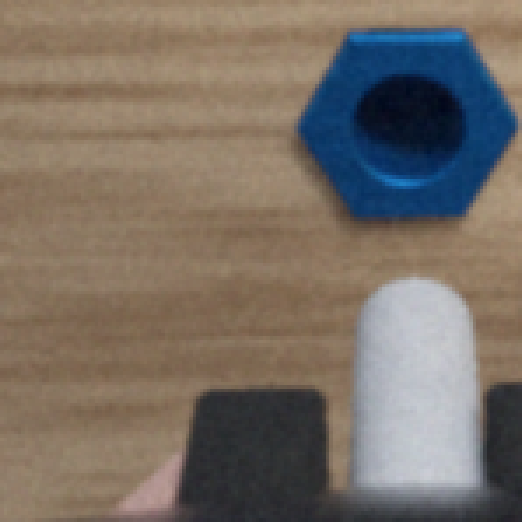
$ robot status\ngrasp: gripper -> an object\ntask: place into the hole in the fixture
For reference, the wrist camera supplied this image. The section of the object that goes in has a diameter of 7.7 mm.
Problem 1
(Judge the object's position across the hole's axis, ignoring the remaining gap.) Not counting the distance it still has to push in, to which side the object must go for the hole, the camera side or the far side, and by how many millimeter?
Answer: To the far side, 0.9 mm.
